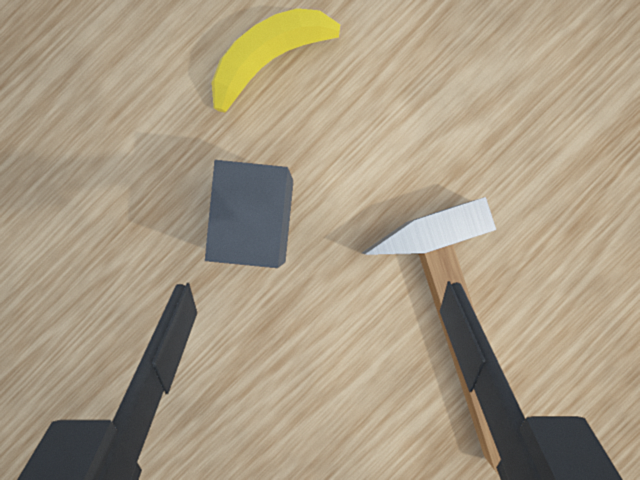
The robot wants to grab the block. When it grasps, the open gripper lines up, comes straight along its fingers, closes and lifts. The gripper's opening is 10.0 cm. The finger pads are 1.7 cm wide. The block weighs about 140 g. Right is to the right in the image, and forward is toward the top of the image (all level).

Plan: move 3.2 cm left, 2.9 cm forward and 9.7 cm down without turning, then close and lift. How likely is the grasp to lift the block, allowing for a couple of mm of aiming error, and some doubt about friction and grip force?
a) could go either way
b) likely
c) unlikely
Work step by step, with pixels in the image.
Open fingertips: [196, 230] and [345, 230]
Their height above the table: 3.9 cm
Way in: clear.
The fingers overlap it by 2.5 cm from their tips.
Width at the pads: 4.6 cm
Once gripped, the pads press on it head-on.
Weight: about 140 g
Center of mass: [253, 216]
The pads can hold that.
Answer: b

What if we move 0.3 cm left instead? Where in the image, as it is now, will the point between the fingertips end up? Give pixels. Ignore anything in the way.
[312, 297]

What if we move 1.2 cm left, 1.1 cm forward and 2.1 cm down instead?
[291, 264]

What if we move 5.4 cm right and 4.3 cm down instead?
[421, 283]

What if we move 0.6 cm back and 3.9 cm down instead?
[318, 296]

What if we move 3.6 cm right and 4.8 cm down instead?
[385, 282]

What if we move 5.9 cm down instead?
[318, 280]

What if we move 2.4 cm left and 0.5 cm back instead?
[259, 309]

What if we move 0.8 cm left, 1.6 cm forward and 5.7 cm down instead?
[304, 252]
